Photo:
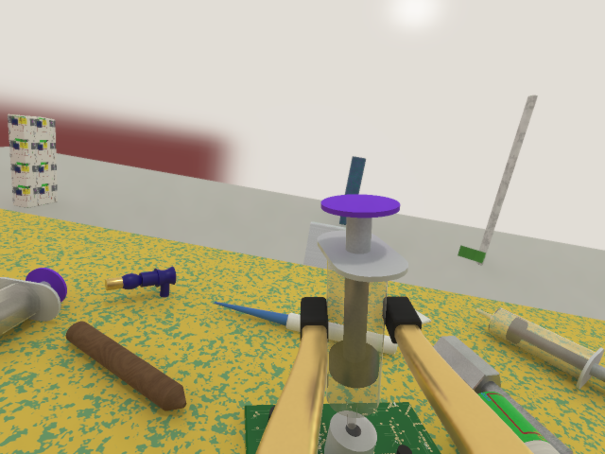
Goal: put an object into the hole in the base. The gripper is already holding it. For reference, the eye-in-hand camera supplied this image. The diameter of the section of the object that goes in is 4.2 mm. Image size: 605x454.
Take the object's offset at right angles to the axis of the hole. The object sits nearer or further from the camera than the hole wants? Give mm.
Further, 1 mm.
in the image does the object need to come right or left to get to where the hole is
right
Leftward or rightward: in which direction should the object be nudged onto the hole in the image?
Rightward
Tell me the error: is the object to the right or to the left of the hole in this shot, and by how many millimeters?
To the left, 1 millimeter
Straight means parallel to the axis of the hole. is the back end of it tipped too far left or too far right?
left
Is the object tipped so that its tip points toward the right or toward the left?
Its tip points toward the right.
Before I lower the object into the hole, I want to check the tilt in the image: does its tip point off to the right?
Yes
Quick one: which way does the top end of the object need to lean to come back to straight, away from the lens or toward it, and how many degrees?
Away from the lens, 6°
